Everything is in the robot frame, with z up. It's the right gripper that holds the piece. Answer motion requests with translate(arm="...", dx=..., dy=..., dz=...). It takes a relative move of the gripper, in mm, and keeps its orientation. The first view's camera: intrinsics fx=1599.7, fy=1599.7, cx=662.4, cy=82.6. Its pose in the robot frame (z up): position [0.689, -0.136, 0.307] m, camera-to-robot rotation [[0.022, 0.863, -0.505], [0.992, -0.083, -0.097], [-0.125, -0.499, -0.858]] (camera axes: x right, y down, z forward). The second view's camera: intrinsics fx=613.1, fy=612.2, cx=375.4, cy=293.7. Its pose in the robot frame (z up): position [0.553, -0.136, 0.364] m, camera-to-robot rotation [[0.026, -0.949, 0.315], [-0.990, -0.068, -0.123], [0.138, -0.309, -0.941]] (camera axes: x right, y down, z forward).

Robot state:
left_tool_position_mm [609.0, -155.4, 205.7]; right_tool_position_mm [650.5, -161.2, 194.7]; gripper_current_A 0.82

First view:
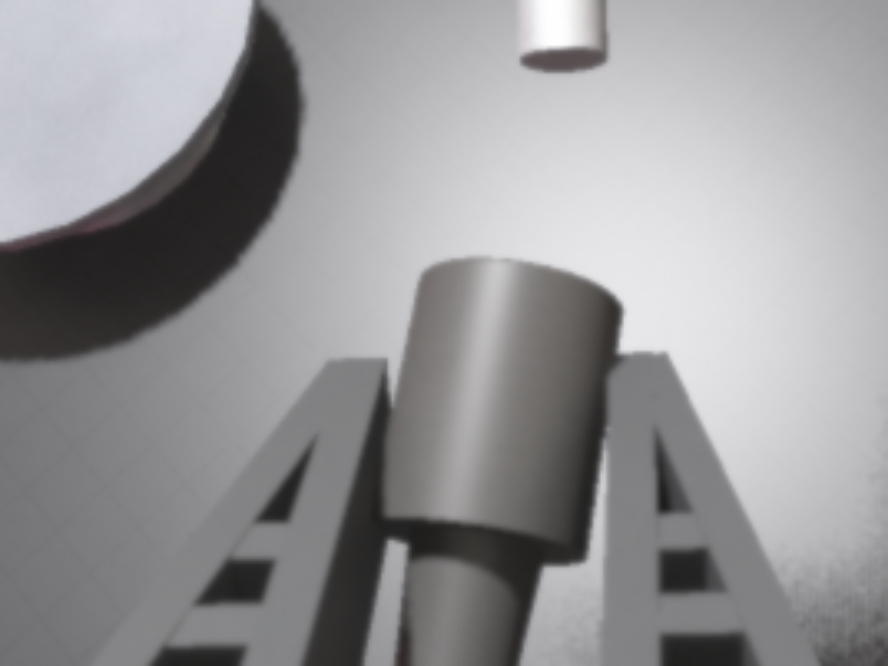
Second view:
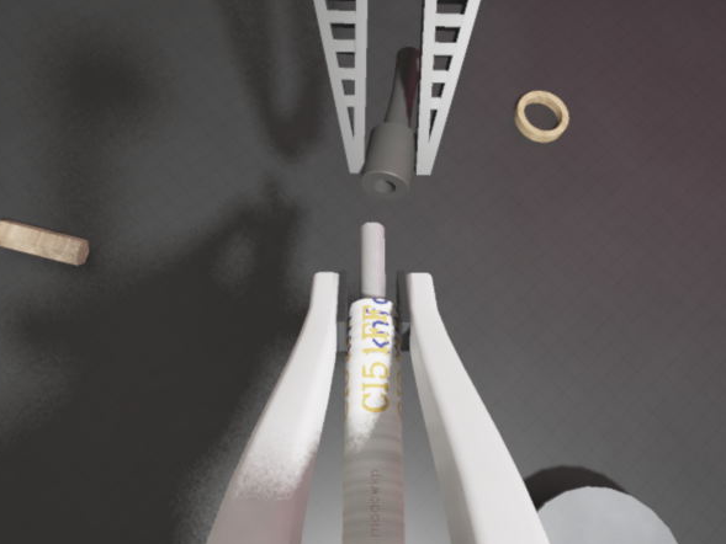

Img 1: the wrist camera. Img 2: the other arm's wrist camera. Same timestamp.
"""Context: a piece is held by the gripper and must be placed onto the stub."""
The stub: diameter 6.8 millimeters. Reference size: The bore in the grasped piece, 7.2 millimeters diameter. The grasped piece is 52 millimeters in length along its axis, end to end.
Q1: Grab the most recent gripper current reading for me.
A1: 0.82 A
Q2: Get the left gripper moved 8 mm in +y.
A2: translate(arm="left", dx=0.0, dy=8.0, dz=0.0)
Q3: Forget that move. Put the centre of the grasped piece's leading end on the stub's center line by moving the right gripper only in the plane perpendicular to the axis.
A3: translate(arm="right", dx=0.2, dy=3.8, dz=0.8)
